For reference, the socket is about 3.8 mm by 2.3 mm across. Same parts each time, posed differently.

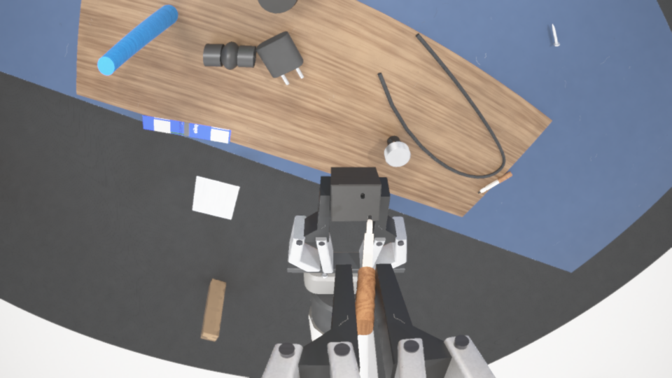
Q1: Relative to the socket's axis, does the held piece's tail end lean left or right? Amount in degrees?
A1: 8° left
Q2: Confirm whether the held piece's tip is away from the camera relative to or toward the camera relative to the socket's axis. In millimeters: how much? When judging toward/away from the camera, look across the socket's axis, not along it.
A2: 0.1 mm toward
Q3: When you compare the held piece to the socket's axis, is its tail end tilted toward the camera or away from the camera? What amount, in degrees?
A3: 3° away
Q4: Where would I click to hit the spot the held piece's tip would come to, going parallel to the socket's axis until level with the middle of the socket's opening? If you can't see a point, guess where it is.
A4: (365, 195)
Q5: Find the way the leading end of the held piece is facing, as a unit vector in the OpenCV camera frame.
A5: [0.11, -0.49, 0.87]
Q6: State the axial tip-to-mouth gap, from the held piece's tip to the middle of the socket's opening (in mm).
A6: 25.2

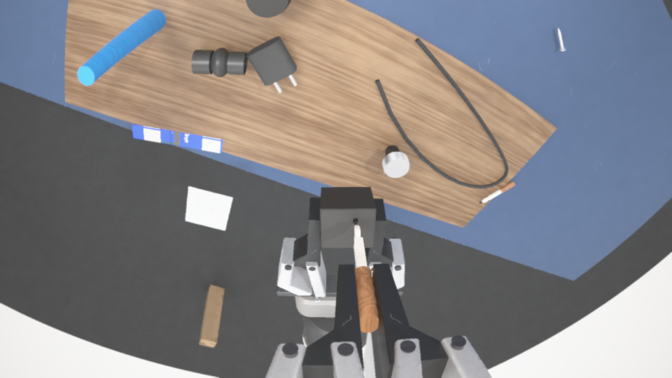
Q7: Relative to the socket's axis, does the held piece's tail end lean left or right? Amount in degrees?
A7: 0°
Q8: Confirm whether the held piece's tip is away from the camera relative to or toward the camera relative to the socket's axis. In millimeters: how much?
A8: 0.0 mm
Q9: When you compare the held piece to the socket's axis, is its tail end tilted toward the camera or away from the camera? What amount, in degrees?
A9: 0°
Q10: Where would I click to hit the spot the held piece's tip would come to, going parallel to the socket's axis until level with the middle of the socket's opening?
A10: (355, 221)
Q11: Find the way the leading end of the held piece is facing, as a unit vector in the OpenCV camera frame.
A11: [-0.01, -0.41, 0.91]
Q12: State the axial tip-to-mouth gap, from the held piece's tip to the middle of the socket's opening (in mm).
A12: 2.6

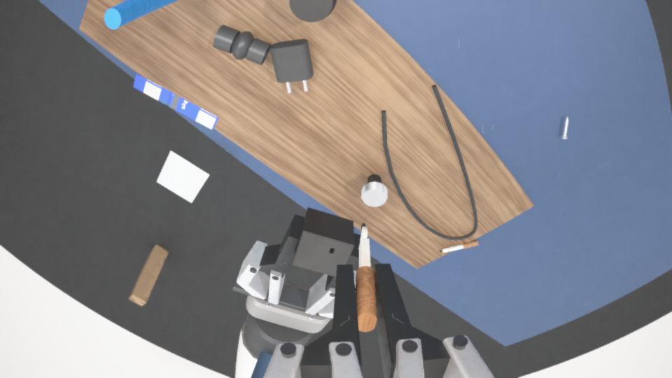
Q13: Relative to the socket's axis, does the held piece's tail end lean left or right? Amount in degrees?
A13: 2° left
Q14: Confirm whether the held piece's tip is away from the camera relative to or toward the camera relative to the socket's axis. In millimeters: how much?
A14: 16.3 mm toward
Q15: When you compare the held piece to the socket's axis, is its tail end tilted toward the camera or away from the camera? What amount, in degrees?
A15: 1° toward
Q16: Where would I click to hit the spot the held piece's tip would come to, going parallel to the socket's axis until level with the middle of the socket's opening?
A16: (363, 223)
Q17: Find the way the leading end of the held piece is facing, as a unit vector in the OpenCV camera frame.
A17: [0.05, -0.39, 0.92]
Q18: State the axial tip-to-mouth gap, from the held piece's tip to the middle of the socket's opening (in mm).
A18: 2.0

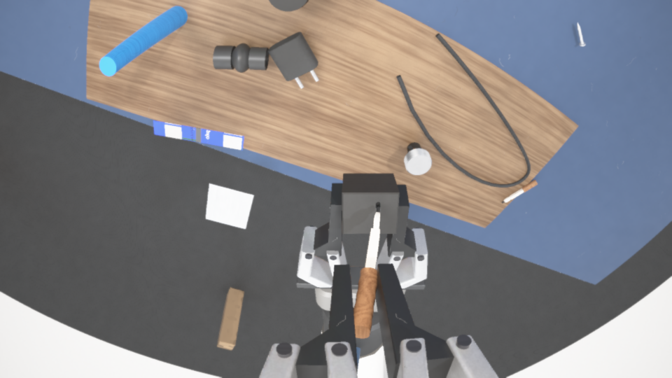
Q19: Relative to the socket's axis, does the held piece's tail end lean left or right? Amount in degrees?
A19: 10° left
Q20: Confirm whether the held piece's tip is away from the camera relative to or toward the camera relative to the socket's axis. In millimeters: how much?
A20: 0.0 mm
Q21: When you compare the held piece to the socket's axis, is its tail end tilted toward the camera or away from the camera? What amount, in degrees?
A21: 12° away
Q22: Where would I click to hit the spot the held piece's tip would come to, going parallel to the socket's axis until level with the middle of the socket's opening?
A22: (378, 205)
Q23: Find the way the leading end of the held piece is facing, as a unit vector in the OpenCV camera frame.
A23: [0.18, -0.59, 0.79]
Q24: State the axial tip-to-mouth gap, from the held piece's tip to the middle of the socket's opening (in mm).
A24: 4.2

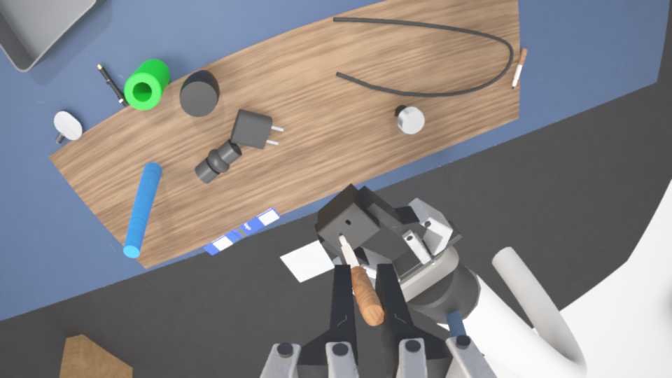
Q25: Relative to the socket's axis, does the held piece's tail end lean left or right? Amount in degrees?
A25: 8° right
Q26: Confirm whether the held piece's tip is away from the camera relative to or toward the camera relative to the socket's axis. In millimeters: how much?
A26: 3.4 mm toward
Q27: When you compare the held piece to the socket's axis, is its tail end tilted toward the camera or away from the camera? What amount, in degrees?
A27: 8° toward
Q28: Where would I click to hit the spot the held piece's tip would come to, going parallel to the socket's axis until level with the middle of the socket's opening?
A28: (340, 217)
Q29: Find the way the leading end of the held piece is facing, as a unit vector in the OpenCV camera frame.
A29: [-0.15, -0.27, 0.95]
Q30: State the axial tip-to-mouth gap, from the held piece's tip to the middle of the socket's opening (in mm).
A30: 18.4

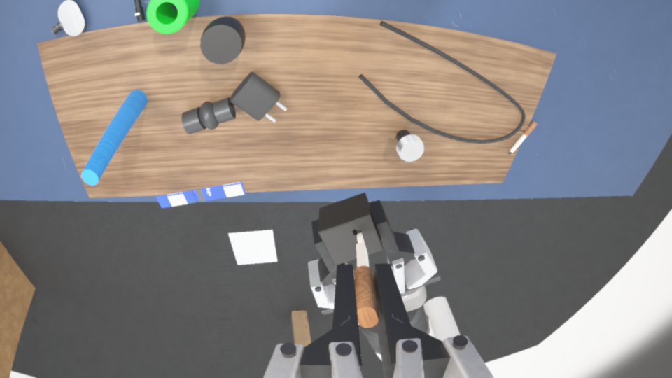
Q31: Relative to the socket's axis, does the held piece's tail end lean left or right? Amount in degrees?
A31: 2° left
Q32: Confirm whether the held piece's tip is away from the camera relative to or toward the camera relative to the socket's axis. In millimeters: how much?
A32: 1.0 mm toward
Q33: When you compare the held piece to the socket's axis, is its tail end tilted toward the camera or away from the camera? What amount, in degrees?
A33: 7° toward
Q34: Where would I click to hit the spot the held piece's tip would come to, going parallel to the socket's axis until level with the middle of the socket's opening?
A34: (360, 230)
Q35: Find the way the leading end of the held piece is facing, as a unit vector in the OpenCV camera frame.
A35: [0.03, -0.30, 0.95]
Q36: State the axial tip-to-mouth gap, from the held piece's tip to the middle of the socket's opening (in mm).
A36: 2.7

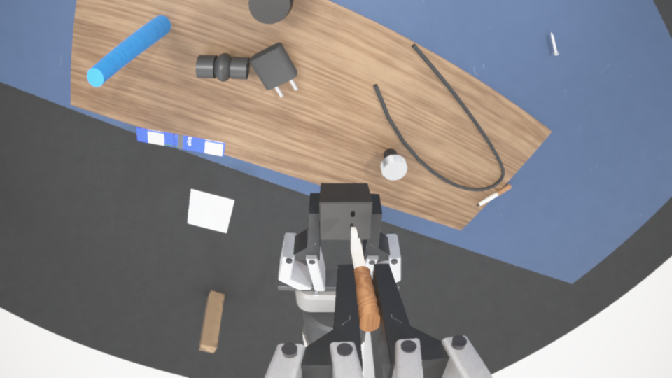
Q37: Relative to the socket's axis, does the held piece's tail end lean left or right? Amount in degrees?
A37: 2° right
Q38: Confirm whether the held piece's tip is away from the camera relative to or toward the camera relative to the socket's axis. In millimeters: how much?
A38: 0.3 mm toward
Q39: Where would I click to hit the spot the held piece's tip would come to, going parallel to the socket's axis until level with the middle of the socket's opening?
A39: (350, 213)
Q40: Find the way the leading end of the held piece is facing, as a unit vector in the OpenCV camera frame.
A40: [-0.05, -0.39, 0.92]
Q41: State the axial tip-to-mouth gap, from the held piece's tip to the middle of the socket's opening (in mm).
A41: 13.2

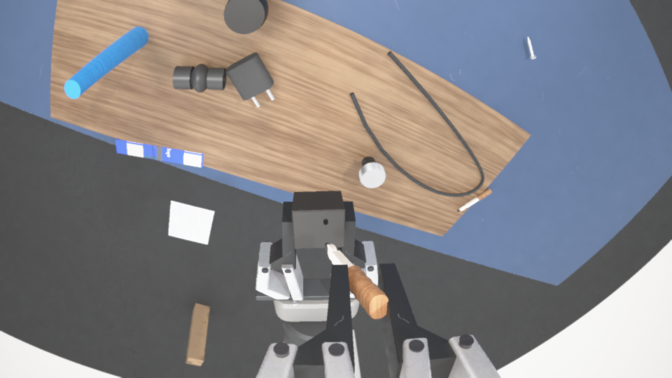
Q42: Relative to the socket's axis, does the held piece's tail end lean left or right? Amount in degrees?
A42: 13° right
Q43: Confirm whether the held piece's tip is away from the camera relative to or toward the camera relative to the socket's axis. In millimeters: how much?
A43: 6.6 mm away
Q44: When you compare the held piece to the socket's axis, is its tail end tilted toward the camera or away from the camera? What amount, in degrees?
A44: 11° toward
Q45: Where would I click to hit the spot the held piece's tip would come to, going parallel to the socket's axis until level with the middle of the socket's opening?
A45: (325, 232)
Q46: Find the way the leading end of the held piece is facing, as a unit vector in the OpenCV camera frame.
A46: [-0.28, -0.15, 0.95]
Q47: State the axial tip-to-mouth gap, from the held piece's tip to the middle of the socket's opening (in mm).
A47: 13.7
